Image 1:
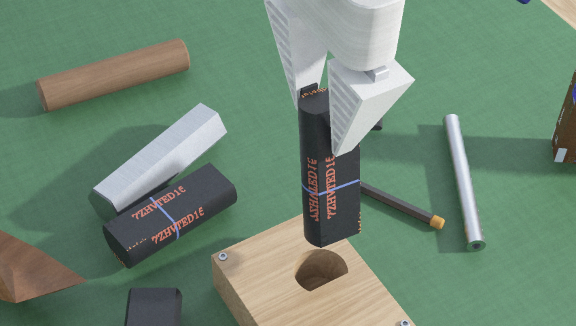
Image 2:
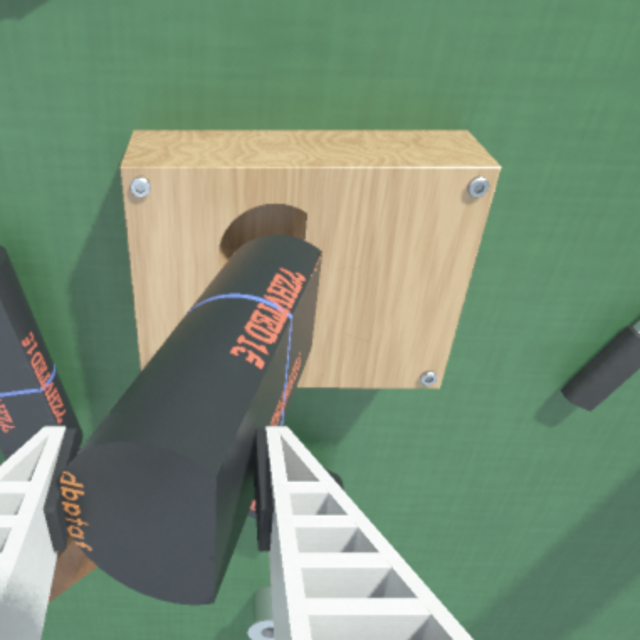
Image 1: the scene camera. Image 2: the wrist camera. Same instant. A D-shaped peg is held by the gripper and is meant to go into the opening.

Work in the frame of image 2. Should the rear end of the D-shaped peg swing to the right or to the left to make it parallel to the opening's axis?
Right
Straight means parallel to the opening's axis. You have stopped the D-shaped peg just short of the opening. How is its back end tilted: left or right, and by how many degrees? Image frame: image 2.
Left, 16°
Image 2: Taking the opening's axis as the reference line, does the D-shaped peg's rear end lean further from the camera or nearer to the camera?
Nearer
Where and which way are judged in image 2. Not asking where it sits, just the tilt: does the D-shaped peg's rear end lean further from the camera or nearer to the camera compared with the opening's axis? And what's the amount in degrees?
Nearer, 8°
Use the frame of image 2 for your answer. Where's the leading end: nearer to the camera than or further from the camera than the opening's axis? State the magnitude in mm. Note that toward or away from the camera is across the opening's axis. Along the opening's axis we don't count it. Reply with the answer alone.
Nearer, 6.0 mm
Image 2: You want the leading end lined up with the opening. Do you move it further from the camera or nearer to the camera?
Further
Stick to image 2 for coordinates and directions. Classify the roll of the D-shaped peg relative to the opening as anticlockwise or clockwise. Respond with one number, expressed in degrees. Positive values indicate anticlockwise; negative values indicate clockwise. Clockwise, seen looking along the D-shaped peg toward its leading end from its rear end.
0
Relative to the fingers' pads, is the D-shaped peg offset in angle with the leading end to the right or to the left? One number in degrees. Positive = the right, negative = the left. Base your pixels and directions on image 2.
18
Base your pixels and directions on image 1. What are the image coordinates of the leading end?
(332, 232)
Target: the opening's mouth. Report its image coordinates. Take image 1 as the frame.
(320, 270)
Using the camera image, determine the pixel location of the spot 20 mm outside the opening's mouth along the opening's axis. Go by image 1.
(322, 251)
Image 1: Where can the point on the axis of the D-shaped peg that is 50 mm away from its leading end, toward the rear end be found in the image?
(330, 160)
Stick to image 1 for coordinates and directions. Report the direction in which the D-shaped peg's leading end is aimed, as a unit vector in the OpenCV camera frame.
[0.05, 0.86, 0.51]
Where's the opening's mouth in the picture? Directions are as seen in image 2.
(272, 255)
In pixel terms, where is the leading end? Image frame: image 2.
(280, 296)
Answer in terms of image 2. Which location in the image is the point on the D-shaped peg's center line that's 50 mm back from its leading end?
(225, 399)
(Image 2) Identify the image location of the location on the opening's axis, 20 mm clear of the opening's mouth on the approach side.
(276, 288)
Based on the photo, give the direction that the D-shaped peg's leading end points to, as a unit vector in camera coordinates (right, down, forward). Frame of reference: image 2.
[0.30, -0.53, 0.79]
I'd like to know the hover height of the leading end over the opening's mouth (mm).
35.1 mm
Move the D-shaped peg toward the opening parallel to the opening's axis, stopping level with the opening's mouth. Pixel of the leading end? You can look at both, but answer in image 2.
(273, 237)
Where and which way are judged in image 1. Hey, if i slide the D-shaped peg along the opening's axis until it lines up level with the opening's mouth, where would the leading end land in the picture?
(329, 266)
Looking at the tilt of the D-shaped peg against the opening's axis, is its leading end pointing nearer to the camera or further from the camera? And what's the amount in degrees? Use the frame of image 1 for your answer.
Nearer, 17°
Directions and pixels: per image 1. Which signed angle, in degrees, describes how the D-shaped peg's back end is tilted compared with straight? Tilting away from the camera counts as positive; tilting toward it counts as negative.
+17°
